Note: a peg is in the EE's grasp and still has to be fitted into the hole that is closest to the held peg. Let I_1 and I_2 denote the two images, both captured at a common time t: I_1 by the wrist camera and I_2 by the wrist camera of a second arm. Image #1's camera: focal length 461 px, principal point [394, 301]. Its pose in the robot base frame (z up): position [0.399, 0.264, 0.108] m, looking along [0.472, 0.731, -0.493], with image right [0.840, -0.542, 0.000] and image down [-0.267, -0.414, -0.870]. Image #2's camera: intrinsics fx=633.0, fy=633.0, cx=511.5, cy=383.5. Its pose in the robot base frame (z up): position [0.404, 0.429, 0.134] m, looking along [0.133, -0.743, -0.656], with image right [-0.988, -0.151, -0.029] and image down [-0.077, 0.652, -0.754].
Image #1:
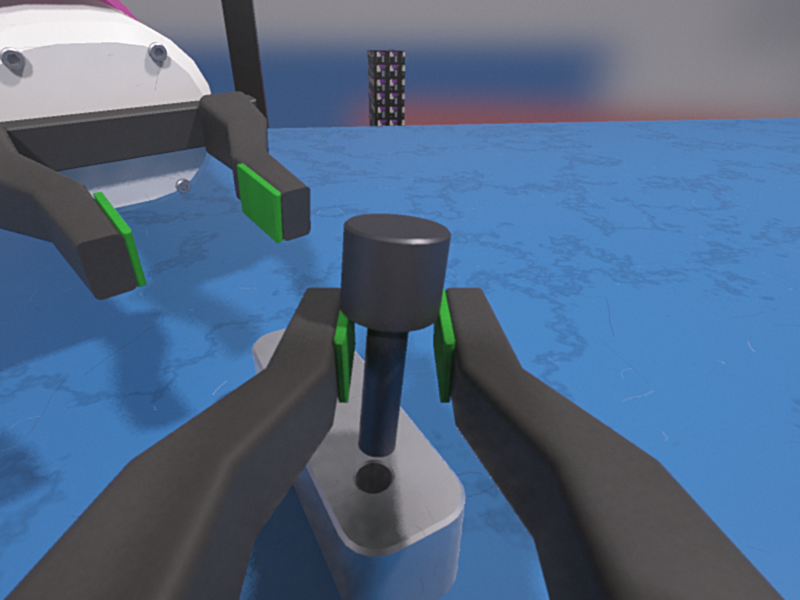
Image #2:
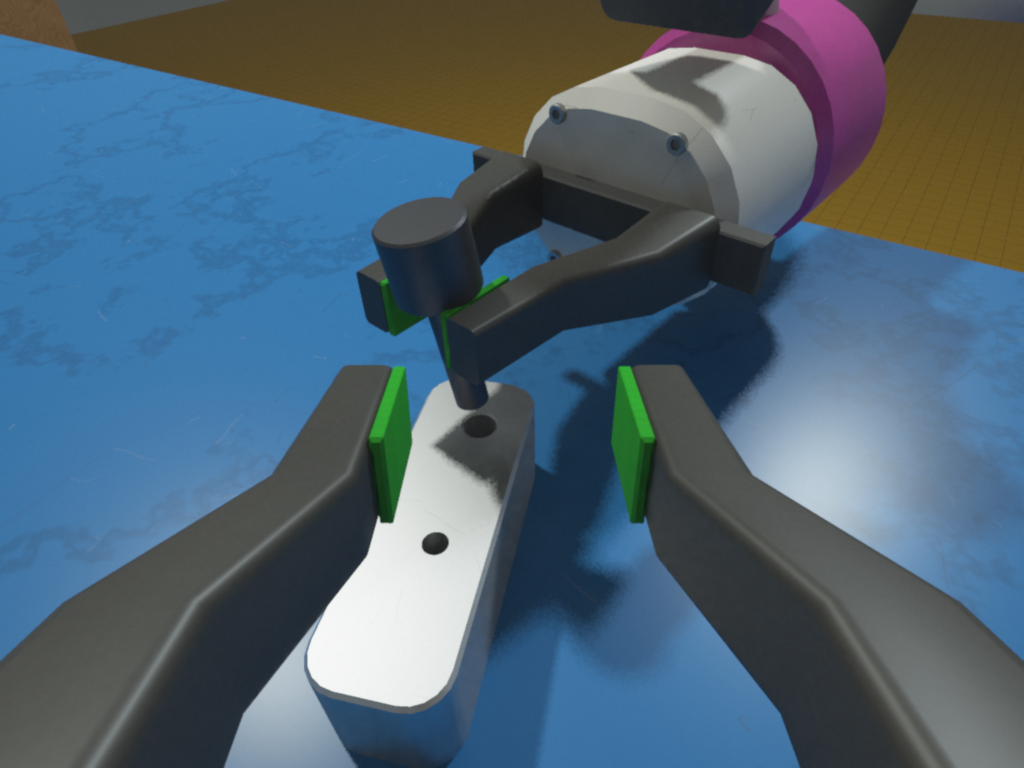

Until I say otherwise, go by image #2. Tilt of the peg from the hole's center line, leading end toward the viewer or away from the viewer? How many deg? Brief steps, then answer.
If it were straight, the peg would be seen about 48° from end-on
It's seen about 48° from end-on
Its upper end leans 48 - 48 = 0°
Answer: 0°
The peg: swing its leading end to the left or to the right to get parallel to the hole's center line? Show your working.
Leading end at [472, 398]
30 mm back along its center line: [440, 292]
If it were straight, that would be at [461, 288]
The difference has a component of 21.7 px to the left
At about 4.99 px/mm, that's 21.7 / 4.99 = 4.3 mm
Its upper end leans asin(4.3 / 30) = 8° that way, so its leading end points to the right
Answer: left
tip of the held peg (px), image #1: [376, 444]
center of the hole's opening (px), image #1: [373, 476]
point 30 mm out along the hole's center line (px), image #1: [370, 363]
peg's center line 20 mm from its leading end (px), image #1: [384, 360]
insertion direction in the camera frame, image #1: [0.00, 0.87, 0.49]
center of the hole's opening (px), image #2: [479, 424]
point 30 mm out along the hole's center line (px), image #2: [470, 323]
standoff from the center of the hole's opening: 8.6 mm
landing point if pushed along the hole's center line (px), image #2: [474, 425]
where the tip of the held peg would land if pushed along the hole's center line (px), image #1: [377, 472]
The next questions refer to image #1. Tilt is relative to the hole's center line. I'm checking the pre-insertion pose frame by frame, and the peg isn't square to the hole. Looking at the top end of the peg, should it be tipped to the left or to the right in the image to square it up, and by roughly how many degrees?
To the left, about 6°
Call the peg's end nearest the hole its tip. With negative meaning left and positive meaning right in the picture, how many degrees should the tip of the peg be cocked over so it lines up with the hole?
6°
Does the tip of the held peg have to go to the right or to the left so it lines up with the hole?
left
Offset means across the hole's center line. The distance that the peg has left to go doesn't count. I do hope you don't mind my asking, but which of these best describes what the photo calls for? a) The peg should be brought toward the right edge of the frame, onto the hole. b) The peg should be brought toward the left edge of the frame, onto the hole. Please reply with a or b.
b
